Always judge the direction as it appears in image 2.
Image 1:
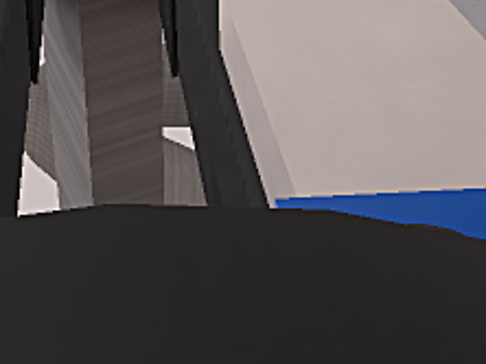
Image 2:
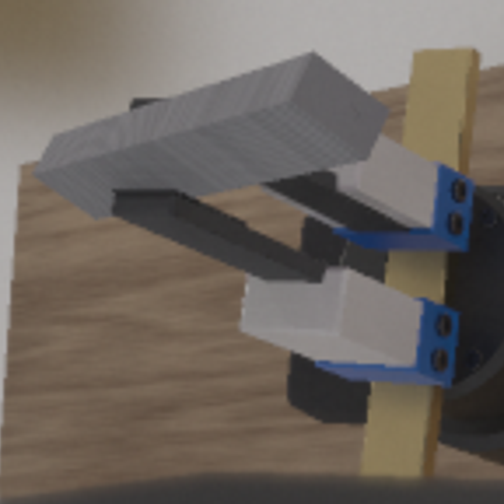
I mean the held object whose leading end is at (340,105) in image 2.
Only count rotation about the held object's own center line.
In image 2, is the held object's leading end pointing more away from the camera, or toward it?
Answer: Toward
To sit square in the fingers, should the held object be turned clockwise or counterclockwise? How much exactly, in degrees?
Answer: Counterclockwise, 18.8 degrees
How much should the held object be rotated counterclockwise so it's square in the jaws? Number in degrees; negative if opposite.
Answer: 18.8
